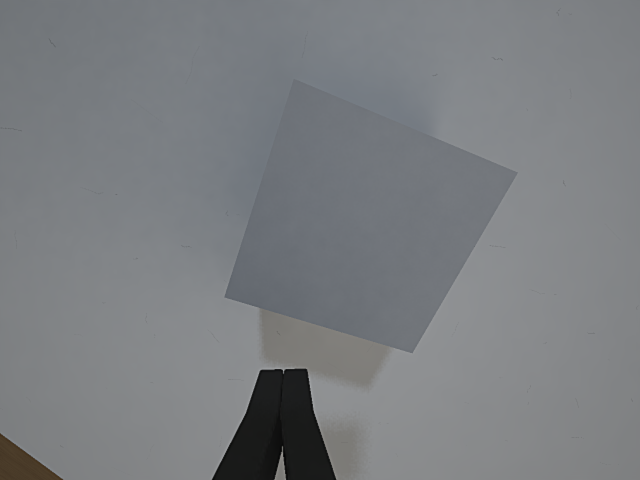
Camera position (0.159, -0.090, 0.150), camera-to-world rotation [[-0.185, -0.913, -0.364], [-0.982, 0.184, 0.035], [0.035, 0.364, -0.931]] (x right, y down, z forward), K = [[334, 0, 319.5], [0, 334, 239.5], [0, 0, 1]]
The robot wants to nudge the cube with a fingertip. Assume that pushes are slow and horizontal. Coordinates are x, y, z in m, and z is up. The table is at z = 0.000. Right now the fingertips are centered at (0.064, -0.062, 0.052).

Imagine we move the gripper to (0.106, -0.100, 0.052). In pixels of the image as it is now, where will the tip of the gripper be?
(368, 272)

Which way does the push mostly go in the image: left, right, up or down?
up

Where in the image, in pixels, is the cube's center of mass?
(349, 207)

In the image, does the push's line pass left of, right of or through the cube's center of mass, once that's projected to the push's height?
Right of it

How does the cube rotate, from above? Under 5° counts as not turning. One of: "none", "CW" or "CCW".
CCW
